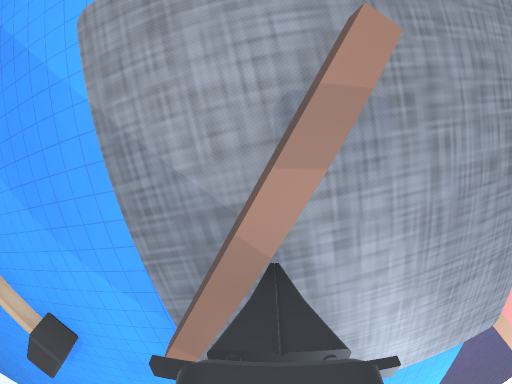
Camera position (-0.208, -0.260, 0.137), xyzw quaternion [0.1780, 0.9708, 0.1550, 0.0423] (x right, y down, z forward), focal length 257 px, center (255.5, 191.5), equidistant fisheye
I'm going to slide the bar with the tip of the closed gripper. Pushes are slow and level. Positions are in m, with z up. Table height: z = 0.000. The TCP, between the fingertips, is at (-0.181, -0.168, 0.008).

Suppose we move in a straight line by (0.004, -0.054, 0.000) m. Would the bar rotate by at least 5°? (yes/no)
no

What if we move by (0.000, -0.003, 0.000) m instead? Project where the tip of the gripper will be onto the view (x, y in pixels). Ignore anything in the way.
(271, 269)
